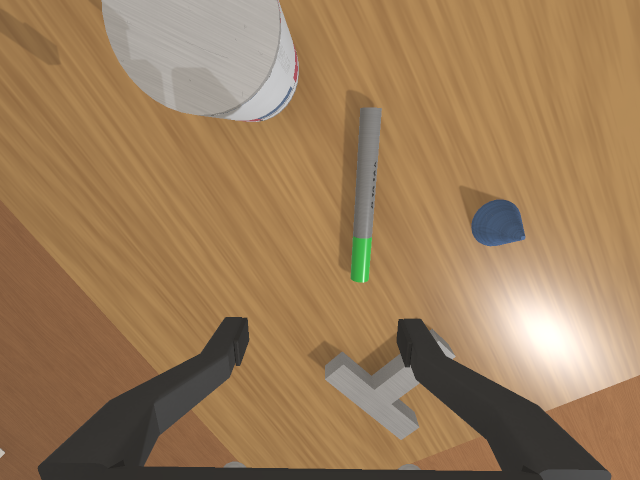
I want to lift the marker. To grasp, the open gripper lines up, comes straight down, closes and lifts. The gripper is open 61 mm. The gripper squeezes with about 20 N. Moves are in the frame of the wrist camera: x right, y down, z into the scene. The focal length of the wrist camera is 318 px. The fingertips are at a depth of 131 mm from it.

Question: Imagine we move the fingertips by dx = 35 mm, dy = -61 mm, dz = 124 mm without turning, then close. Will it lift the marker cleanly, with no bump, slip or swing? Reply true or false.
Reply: false
